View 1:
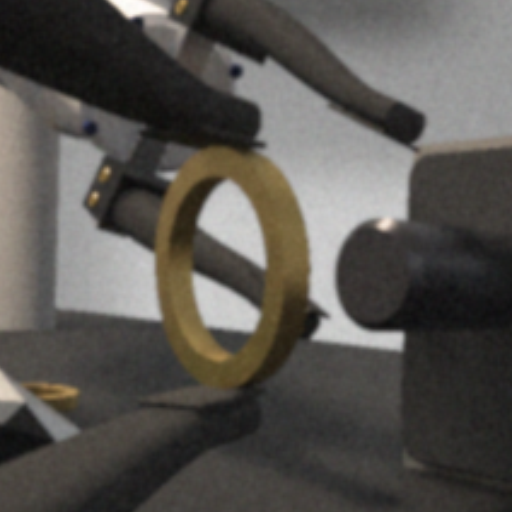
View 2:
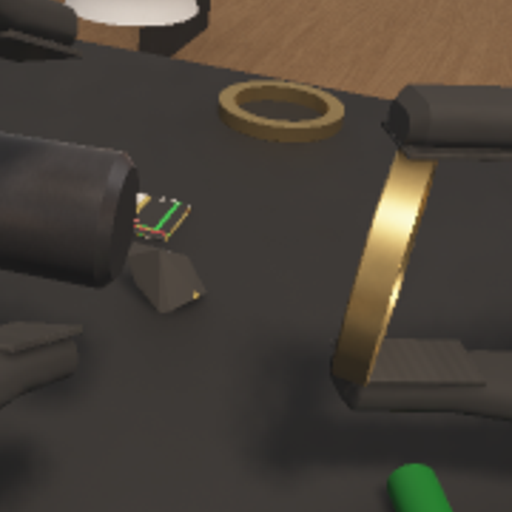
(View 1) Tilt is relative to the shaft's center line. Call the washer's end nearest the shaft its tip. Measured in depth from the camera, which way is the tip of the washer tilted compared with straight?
Toward the camera
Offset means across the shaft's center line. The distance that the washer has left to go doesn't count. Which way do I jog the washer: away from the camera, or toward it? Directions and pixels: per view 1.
away
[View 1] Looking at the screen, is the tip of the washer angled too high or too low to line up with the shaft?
Too high
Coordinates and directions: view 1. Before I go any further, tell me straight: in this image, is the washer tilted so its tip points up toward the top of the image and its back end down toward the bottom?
Yes
